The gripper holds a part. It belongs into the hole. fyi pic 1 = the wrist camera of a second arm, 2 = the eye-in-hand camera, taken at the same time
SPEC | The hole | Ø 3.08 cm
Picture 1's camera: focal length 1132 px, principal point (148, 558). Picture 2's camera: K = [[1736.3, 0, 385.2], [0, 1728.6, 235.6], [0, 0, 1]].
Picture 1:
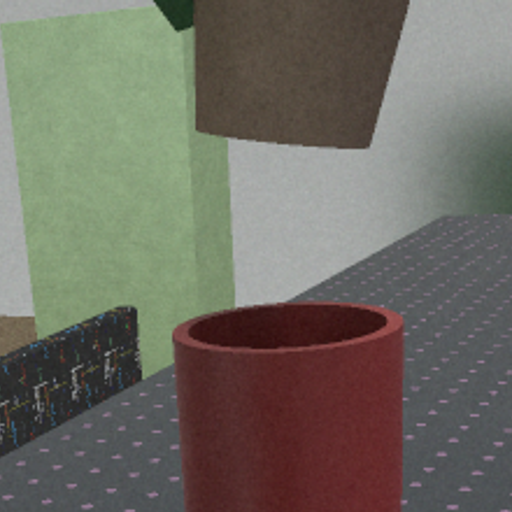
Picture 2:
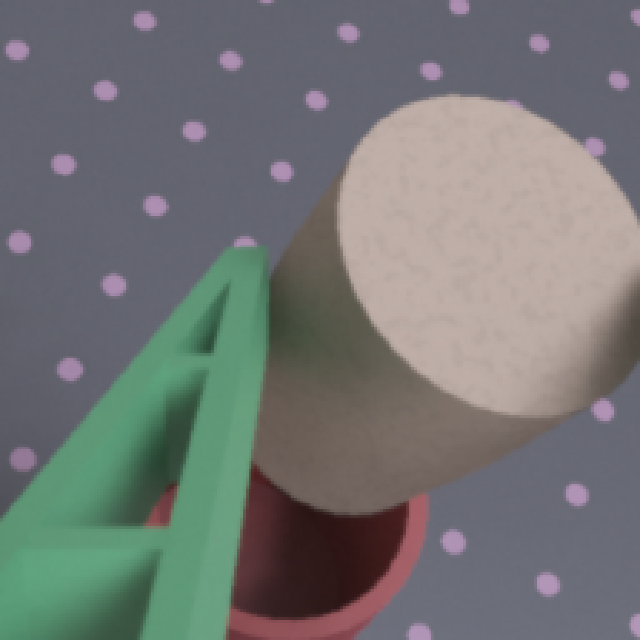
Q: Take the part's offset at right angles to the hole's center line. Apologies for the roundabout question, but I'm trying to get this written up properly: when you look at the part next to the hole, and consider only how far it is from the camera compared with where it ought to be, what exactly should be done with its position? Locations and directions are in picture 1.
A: Move it closer to the camera
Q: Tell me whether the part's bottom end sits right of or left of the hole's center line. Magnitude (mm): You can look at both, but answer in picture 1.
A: right, 0.3 mm
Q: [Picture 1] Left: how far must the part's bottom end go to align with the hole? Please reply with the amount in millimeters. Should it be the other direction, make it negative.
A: 0.3
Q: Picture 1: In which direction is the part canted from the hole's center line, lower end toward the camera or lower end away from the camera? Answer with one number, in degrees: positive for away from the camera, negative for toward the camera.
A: 0
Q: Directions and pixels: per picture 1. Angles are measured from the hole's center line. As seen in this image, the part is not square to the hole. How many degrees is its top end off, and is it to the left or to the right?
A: 9 degrees, to the right
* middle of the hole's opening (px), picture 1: (286, 324)
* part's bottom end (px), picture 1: (282, 138)
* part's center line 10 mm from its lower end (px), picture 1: (291, 63)
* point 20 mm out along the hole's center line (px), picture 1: (282, 190)
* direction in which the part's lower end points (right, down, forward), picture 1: [-0.08, 0.91, 0.41]
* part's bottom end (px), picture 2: (339, 399)
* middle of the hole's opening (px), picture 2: (284, 494)
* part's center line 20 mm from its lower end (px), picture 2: (420, 325)
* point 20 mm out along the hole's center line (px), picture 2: (322, 433)
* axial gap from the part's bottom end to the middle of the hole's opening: 27.1 mm
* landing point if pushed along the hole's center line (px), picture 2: (286, 484)
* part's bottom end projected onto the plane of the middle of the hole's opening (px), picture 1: (288, 323)
